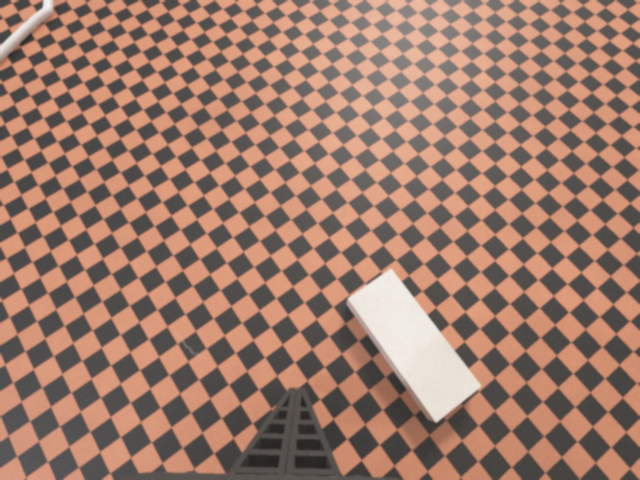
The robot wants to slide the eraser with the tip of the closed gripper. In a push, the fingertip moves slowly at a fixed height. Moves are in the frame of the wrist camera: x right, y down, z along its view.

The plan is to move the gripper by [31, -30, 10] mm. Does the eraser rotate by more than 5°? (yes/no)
yes
